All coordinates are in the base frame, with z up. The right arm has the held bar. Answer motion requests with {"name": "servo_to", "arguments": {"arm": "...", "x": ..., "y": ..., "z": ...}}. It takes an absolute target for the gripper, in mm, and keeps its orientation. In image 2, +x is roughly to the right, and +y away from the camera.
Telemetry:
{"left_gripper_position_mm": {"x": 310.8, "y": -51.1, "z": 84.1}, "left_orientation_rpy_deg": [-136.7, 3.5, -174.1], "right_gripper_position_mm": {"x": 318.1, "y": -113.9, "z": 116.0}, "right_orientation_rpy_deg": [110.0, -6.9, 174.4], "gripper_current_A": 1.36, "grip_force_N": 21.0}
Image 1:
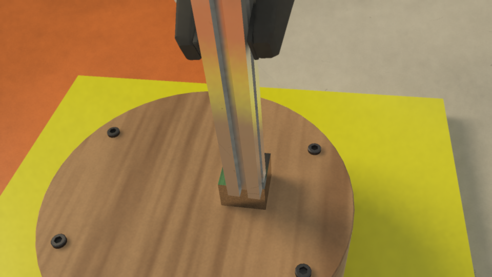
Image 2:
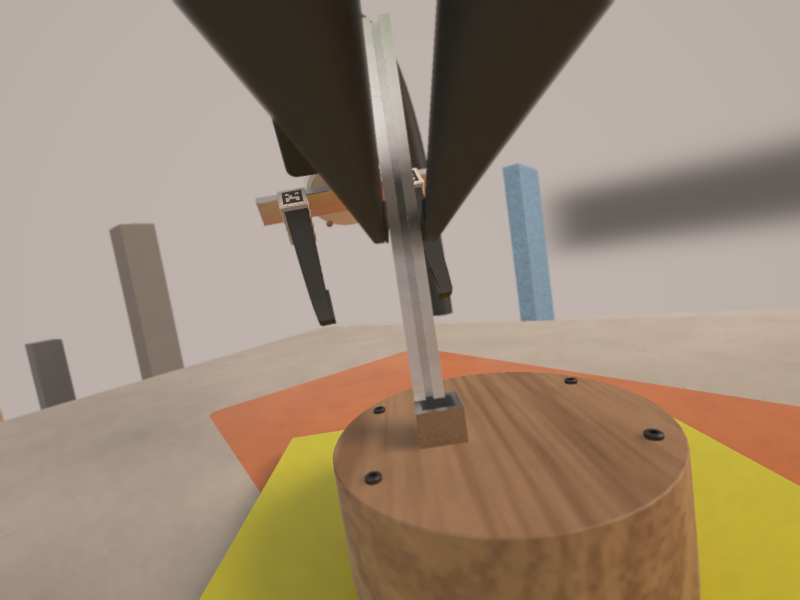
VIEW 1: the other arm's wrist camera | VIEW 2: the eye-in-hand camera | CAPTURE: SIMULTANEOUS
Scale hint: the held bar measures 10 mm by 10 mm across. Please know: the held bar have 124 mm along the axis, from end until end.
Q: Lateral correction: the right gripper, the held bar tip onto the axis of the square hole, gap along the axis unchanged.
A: {"name": "servo_to", "arguments": {"arm": "right", "x": 319.5, "y": -120.4, "z": 116.0}}
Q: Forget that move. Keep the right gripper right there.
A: {"name": "servo_to", "arguments": {"arm": "right", "x": 318.1, "y": -113.9, "z": 116.0}}
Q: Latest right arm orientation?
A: [110.0, -6.9, 174.4]
